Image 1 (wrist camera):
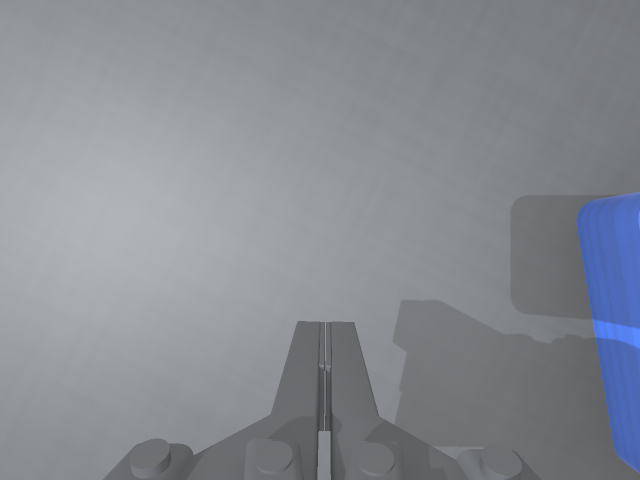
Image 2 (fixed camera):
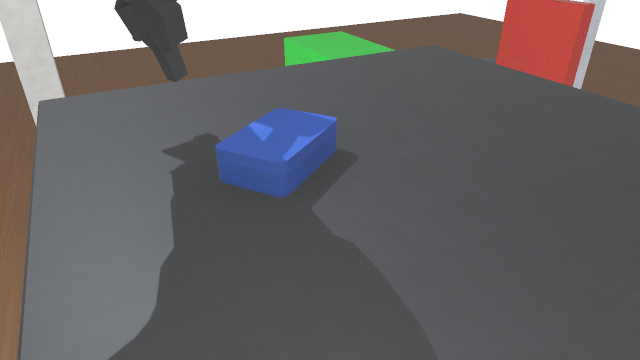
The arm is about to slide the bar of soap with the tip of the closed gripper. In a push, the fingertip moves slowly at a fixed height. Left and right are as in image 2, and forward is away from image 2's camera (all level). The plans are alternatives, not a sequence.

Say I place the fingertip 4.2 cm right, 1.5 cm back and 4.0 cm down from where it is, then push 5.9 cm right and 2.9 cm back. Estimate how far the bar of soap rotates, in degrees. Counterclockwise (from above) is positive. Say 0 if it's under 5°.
-23

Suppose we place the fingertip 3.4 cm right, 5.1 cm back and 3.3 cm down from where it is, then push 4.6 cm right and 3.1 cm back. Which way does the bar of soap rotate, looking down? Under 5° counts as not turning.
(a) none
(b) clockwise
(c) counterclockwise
c

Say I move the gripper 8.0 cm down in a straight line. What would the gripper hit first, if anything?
The table
